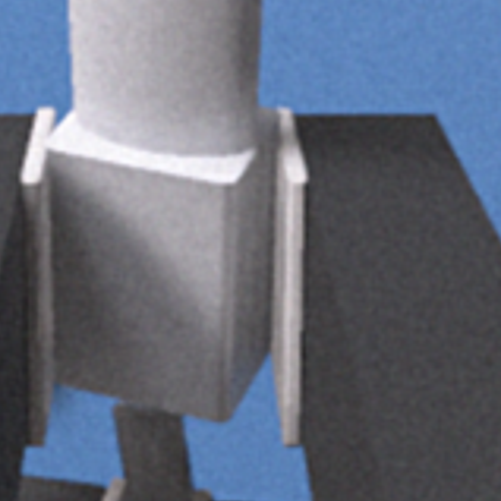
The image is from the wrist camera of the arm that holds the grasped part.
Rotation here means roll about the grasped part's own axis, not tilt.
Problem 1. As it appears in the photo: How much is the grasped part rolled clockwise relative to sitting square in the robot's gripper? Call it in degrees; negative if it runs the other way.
21.3
